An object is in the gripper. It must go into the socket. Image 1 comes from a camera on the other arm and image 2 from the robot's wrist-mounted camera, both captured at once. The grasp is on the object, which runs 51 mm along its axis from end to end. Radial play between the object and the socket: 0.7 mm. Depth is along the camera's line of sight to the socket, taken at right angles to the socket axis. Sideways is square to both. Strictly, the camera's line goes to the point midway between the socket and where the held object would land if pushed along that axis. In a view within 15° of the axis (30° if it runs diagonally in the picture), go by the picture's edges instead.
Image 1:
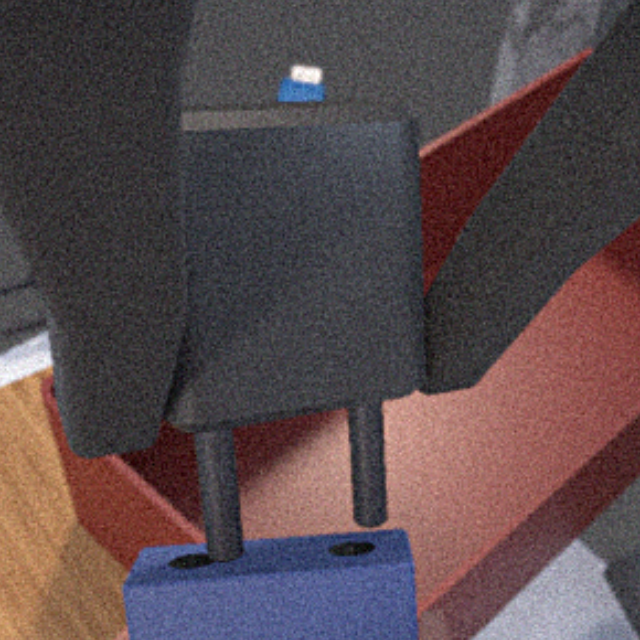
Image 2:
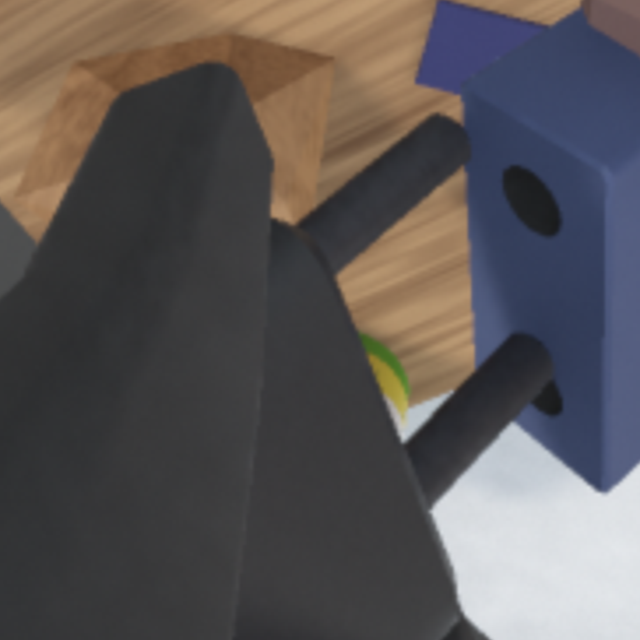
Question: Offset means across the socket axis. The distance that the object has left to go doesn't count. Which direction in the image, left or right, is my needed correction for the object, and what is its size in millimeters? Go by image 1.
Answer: Left, 4 mm
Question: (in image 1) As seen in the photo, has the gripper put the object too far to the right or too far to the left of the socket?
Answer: It has put it too far to the right.
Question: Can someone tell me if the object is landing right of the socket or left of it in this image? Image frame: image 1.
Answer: It's landing right of it.
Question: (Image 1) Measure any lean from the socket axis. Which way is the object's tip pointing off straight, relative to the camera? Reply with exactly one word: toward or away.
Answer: away
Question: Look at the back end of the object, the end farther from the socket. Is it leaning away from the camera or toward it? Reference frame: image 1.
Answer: Toward it
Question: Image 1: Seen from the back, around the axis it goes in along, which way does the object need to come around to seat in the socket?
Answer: Clockwise
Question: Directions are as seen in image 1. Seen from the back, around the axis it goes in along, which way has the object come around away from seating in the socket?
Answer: Counterclockwise
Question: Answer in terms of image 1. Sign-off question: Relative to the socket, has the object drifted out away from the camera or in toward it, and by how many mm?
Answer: Out away from the camera, 3 mm
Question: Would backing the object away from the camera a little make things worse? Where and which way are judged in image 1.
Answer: Yes
